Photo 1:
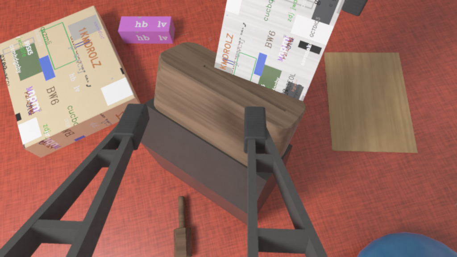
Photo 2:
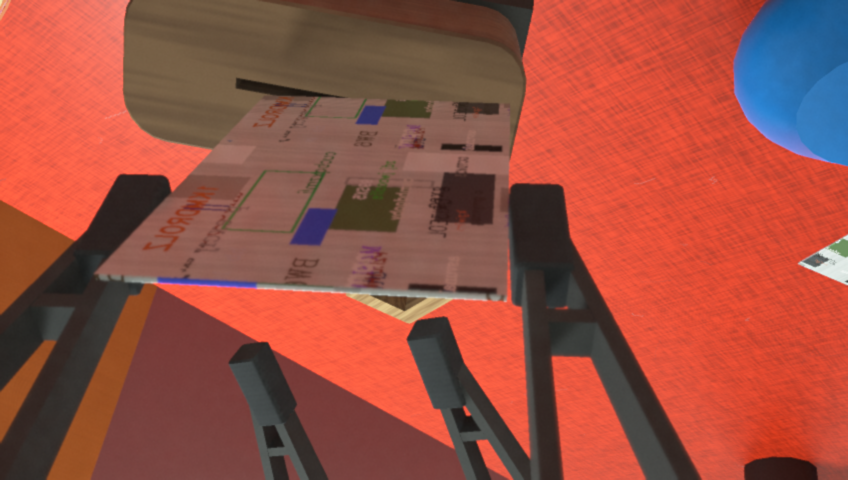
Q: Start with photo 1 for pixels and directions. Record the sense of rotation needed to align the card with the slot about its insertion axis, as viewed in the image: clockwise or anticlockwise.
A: clockwise
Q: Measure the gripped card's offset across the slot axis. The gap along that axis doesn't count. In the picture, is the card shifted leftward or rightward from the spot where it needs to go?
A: It's shifted rightward.
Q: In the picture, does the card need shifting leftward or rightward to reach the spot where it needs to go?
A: It needs shifting leftward.
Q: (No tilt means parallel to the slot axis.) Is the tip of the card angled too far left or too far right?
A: Too far right
